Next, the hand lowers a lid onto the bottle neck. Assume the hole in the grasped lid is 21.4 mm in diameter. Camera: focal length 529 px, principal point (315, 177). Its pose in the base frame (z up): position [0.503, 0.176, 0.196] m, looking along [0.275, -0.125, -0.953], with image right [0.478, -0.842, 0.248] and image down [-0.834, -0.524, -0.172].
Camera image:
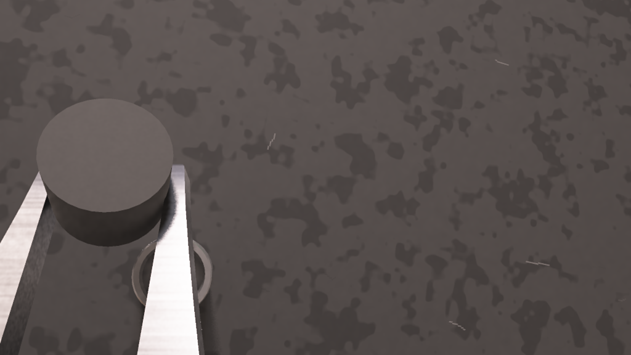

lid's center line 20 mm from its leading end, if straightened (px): (99, 181)

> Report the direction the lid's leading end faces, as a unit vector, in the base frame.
[-0.25, -0.07, -0.96]
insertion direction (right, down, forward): [-0.25, 0.17, 0.95]
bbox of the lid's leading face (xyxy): [51, 147, 167, 246]

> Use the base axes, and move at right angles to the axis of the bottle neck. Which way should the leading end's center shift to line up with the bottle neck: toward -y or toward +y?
-y
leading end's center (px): (111, 195)
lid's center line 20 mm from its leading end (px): (108, 157)
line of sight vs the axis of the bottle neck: 0.5°

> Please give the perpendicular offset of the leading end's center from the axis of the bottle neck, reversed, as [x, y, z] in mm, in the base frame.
[-9.1, -22.6, 0.0]
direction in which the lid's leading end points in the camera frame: [-0.30, 0.42, 0.86]

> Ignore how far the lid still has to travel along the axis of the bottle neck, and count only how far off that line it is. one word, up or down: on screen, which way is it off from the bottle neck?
up

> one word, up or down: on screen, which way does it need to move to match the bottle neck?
down
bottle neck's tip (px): (172, 275)
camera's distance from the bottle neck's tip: 13.9 cm

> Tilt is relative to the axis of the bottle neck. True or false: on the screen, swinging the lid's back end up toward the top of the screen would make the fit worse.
True

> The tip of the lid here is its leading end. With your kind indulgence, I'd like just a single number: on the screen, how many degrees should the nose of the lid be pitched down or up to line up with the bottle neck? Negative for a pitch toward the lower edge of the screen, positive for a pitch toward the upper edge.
+14.9°

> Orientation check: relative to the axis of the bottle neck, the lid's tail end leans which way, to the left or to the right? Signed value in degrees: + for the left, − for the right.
-3.5

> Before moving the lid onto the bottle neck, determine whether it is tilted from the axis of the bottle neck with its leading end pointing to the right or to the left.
left

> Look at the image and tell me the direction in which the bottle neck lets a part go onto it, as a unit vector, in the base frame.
[0.00, 0.00, -1.00]
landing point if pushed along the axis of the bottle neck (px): (113, 197)
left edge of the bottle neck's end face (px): (131, 275)

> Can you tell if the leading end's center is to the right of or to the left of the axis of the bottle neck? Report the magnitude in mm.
left, 15.2 mm

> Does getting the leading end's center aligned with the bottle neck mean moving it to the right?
yes
